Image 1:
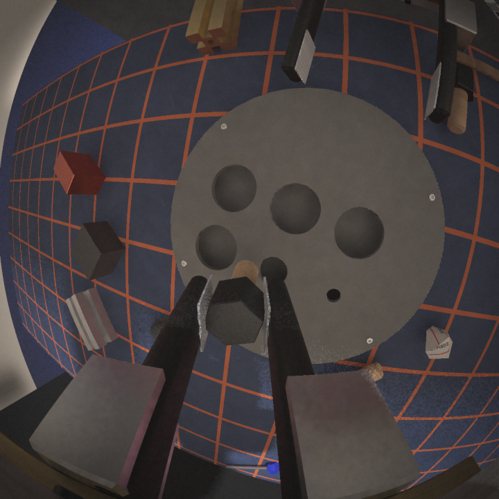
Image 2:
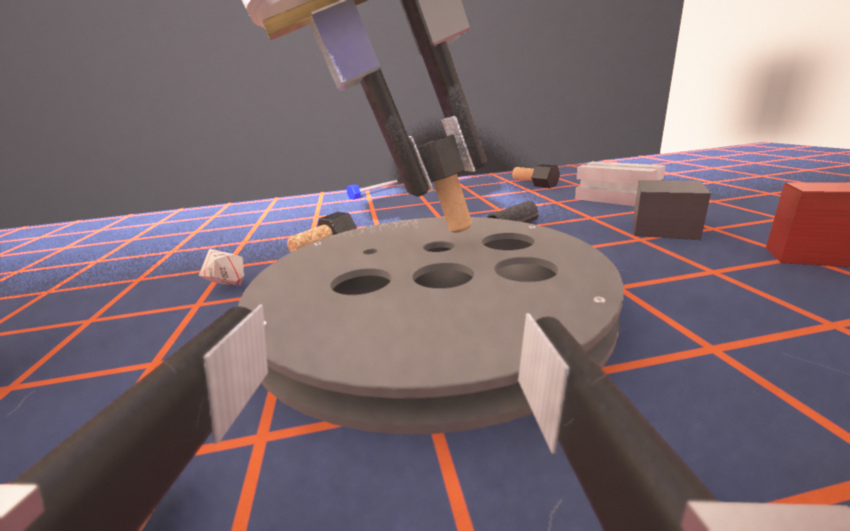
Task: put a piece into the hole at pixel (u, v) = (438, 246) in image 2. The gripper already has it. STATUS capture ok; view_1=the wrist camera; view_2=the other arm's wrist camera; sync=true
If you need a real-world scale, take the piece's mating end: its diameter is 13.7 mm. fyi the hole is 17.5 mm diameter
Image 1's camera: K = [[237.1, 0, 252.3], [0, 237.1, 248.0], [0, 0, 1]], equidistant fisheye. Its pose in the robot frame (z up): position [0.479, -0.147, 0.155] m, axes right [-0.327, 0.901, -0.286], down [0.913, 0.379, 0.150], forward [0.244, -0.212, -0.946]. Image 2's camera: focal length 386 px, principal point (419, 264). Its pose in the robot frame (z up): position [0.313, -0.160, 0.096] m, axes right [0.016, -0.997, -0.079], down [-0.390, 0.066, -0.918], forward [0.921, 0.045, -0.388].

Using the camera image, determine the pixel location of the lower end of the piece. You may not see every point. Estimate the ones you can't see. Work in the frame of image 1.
(246, 269)

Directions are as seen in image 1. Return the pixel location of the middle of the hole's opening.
(272, 271)

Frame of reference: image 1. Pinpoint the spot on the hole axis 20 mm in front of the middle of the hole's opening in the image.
(264, 280)

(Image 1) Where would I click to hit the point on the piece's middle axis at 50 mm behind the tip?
(232, 323)

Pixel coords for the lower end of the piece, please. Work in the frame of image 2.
(461, 229)

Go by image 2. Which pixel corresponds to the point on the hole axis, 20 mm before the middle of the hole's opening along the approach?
(436, 212)

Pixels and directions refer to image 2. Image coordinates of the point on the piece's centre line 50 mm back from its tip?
(434, 143)

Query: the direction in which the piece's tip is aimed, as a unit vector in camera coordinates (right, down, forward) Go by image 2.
[0.33, 0.91, 0.24]

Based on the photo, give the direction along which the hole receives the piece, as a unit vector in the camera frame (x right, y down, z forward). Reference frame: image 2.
[0.08, 0.92, 0.39]

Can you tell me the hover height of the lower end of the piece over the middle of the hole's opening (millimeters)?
8.1 mm

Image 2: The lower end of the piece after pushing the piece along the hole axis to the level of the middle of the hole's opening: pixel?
(462, 243)

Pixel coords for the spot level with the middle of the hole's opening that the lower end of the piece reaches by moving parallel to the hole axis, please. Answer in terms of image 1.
(250, 266)

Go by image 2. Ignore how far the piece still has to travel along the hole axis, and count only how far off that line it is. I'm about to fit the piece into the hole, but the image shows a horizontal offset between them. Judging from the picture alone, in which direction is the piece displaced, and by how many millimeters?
Right, 13.7 mm.

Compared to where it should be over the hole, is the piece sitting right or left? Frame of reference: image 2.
right

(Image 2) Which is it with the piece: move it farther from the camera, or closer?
Move it closer to the camera, 3.2 mm.

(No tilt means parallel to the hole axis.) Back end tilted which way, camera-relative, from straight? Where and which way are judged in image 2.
Away from the camera.

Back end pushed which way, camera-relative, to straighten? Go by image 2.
Toward the camera.

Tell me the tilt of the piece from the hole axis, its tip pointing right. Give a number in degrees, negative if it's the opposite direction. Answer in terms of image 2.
15

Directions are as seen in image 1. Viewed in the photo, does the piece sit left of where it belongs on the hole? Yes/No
Yes

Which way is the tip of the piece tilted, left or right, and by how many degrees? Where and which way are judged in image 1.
Left, 11 degrees

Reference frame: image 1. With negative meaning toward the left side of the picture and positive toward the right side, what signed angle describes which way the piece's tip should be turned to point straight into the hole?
+11°

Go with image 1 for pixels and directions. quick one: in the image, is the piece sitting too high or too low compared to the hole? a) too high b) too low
a

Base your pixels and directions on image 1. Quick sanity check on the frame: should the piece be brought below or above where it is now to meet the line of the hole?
Below
